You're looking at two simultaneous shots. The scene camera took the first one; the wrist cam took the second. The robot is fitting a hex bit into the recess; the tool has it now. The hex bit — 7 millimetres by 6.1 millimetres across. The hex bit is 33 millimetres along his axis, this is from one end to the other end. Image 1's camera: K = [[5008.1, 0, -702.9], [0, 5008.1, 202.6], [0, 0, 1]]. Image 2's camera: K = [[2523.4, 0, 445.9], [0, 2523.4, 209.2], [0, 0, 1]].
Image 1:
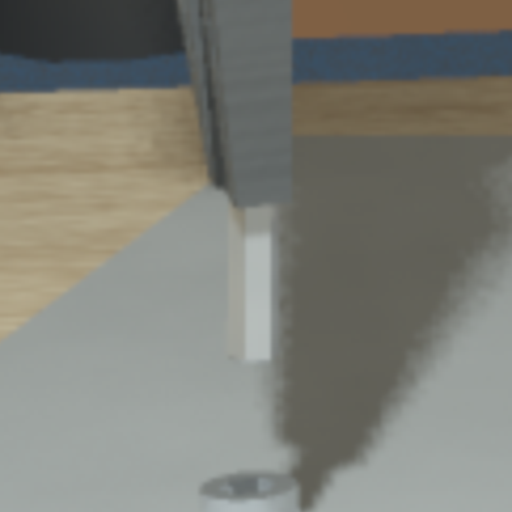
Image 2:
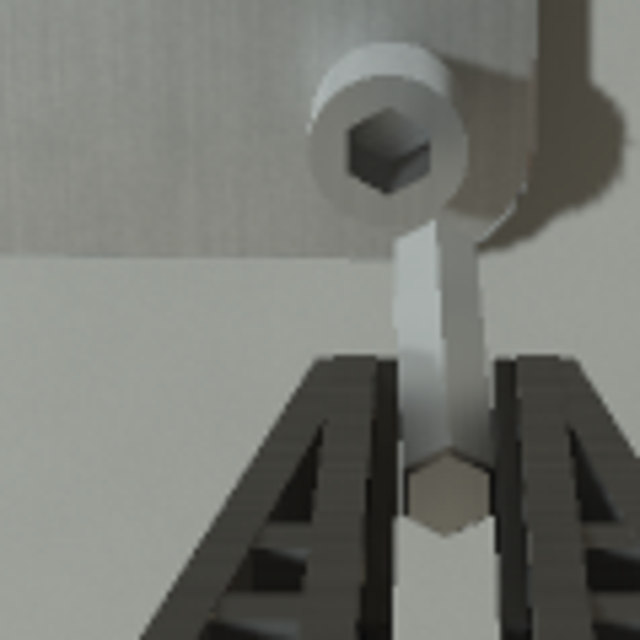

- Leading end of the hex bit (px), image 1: (252, 358)
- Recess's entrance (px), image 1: (248, 485)
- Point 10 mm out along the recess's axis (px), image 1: (242, 415)
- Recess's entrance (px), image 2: (388, 151)
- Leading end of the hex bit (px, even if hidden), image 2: (435, 258)
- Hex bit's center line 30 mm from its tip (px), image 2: (447, 468)
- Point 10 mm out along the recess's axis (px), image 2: (385, 193)
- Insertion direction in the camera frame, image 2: [0.00, -0.34, 0.94]
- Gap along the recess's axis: 16.6 mm
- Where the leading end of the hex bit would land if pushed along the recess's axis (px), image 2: (436, 185)
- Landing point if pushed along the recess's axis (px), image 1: (262, 475)
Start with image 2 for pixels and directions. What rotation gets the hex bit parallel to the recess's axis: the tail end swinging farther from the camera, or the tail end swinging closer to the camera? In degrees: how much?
Closer, 6°
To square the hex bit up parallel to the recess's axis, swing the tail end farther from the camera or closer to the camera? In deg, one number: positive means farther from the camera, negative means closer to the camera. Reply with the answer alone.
-6
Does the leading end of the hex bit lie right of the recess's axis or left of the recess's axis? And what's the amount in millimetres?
Right, 4.0 mm
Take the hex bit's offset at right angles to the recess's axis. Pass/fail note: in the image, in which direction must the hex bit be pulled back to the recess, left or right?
Left
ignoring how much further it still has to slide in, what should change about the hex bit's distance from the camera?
make it closer
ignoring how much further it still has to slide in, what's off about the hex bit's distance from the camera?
it's too far
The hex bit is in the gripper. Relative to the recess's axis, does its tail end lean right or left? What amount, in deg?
Right, 2°
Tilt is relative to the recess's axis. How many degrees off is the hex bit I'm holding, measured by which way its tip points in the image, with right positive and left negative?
-2°
